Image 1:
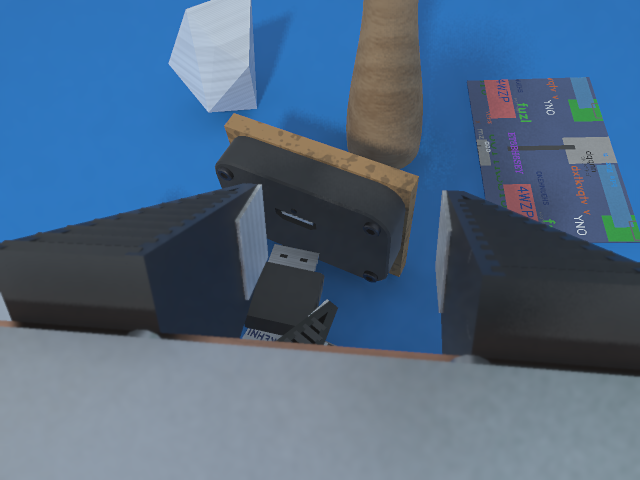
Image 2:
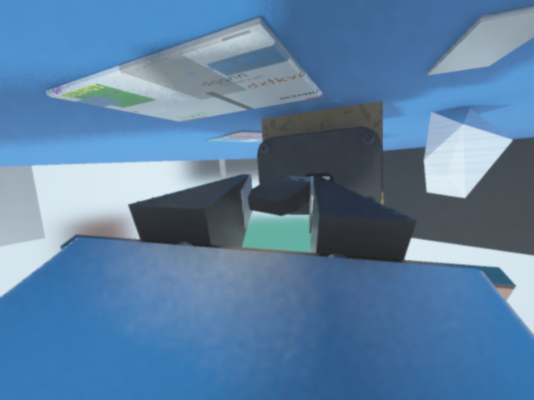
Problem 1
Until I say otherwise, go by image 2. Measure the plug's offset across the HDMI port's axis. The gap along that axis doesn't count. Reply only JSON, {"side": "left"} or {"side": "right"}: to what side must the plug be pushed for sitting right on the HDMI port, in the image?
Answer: {"side": "right"}
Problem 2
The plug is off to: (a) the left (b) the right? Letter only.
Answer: a
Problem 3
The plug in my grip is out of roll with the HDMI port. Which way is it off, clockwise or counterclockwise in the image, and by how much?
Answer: Clockwise, by 4°.
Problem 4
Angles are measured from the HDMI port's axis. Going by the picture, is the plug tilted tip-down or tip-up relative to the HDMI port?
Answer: tip-up
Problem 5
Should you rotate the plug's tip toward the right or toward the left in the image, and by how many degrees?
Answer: Toward the left, 14°
